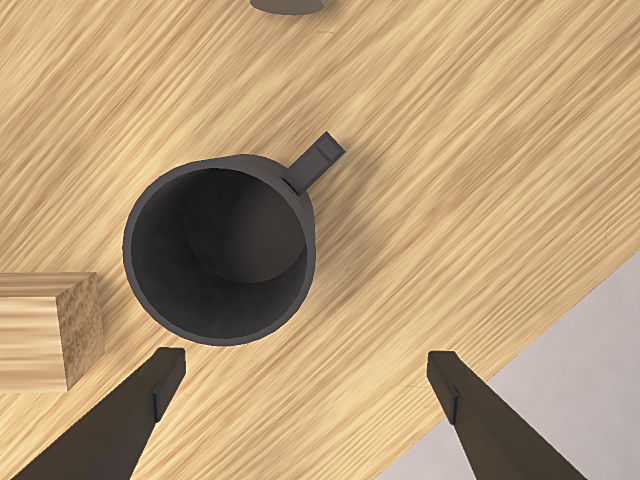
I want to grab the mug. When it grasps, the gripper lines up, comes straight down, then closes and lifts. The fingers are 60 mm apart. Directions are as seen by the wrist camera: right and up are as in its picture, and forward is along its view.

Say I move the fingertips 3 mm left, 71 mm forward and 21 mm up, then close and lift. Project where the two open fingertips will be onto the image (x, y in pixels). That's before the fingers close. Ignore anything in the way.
(229, 262) and (378, 264)

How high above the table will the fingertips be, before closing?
88 mm

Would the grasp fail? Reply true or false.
true
